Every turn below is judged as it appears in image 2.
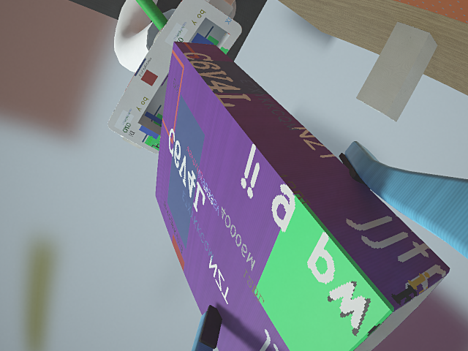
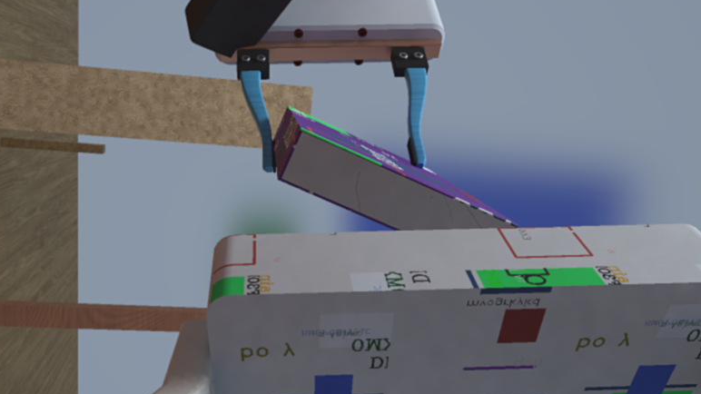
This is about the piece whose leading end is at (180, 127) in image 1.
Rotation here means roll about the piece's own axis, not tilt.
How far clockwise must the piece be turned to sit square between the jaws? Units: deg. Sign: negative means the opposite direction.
-25

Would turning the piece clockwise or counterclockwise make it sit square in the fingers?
counterclockwise
